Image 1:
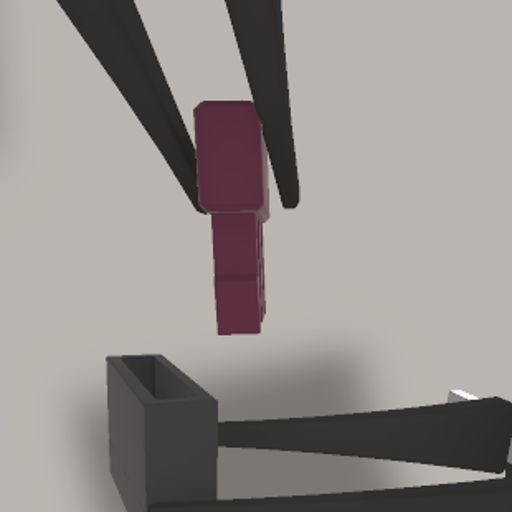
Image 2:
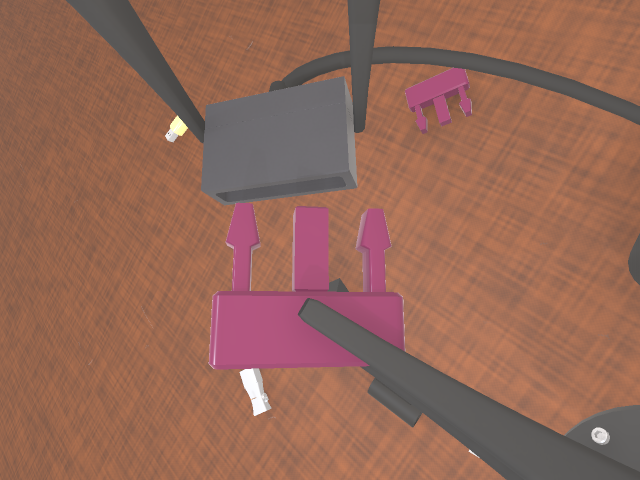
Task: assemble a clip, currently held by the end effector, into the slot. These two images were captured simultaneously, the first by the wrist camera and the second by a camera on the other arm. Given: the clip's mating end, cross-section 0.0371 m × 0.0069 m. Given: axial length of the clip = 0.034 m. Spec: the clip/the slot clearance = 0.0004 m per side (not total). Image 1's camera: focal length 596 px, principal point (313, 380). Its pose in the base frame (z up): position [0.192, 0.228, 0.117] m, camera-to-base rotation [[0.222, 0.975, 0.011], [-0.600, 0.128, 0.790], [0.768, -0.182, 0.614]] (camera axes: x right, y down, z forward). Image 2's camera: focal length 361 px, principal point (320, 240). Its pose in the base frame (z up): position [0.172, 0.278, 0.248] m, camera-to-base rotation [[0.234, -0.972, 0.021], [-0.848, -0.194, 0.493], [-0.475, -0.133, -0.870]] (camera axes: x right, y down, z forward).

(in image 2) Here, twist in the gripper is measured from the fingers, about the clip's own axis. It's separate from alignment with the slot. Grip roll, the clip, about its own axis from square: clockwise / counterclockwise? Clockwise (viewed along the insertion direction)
counterclockwise
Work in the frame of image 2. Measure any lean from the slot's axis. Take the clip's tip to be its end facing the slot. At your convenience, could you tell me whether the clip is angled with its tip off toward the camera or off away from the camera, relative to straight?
Toward
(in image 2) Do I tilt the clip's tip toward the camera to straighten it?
No.
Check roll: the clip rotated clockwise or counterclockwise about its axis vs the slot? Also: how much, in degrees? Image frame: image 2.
23.8° clockwise
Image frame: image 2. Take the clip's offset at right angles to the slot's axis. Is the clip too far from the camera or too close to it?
Too close to the camera, by 18 mm.
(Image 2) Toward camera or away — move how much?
18 mm away from the camera.
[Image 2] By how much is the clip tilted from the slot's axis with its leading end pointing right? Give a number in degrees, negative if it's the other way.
1.4
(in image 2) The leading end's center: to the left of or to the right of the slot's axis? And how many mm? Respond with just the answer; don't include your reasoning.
8 mm right
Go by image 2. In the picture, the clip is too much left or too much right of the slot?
Too much right
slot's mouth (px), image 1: (154, 374)
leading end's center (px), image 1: (245, 322)
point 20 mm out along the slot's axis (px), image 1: (153, 273)
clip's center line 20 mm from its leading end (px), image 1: (240, 212)
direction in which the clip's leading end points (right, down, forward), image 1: [0.02, 0.98, 0.21]
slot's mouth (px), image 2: (279, 190)
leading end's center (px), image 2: (310, 209)
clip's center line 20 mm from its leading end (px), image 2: (309, 297)
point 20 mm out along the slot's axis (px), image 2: (279, 258)
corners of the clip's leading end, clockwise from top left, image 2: (235, 202), (384, 208), (375, 216), (237, 210)
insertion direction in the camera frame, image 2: [-0.03, -0.97, 0.25]
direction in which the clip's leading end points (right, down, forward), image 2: [0.00, -0.98, 0.19]
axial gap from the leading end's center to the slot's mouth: 12 mm
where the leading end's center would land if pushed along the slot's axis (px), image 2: (309, 162)
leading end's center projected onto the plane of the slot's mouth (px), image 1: (243, 385)
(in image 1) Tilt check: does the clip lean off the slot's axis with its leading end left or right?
right
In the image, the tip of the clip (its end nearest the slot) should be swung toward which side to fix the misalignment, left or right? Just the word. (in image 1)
left
